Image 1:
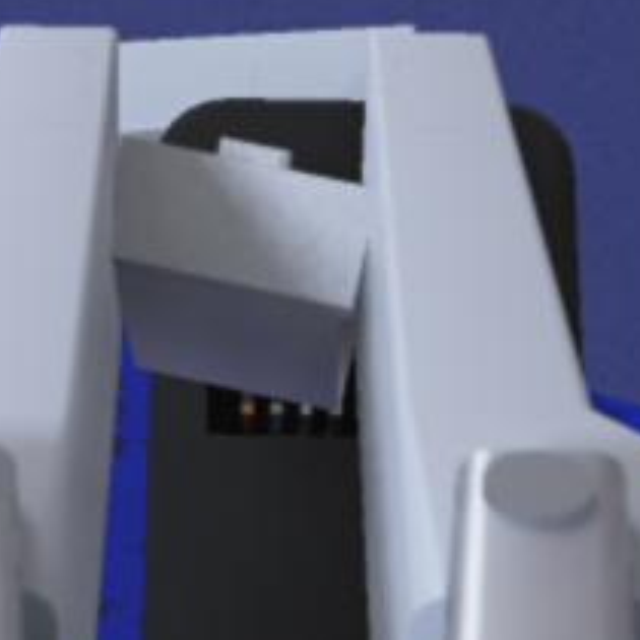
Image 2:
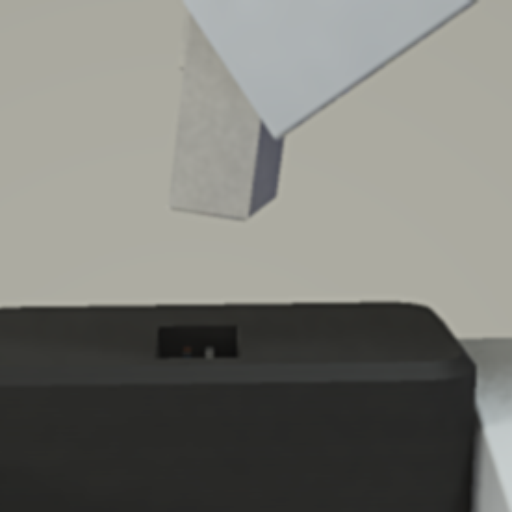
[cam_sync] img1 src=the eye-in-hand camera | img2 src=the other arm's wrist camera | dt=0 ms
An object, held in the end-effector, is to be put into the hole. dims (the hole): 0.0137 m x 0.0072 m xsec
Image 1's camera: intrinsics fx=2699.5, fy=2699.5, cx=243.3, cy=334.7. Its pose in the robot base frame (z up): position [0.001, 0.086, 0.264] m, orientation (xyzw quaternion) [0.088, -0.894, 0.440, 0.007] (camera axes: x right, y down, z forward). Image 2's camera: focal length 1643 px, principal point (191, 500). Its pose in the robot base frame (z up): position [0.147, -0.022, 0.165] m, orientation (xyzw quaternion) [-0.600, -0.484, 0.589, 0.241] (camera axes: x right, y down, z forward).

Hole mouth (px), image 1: (307, 386)
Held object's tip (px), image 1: (248, 341)
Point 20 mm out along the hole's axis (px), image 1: (317, 255)
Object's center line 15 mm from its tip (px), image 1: (240, 266)
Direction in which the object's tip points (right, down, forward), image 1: [0.03, 0.29, 0.96]
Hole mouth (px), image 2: (198, 341)
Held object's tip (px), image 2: (224, 205)
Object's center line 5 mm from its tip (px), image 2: (231, 144)
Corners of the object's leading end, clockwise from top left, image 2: (167, 210), (202, 189), (276, 200), (247, 222)
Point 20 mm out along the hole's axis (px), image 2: (194, 106)
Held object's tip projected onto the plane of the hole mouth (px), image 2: (225, 350)
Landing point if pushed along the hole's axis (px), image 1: (246, 417)
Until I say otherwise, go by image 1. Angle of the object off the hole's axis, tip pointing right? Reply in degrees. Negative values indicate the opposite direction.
+2
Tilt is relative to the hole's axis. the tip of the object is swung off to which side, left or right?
right
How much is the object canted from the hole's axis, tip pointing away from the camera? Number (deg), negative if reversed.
+8
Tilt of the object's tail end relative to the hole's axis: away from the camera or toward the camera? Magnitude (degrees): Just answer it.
8° toward
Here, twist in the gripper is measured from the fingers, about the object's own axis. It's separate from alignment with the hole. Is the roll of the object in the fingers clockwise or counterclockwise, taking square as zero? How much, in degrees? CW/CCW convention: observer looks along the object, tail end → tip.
12° clockwise
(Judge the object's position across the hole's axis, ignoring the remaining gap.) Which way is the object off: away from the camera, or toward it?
toward
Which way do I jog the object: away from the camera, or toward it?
away
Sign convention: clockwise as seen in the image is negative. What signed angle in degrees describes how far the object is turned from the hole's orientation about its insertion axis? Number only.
-13
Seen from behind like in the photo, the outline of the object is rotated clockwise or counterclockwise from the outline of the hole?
clockwise
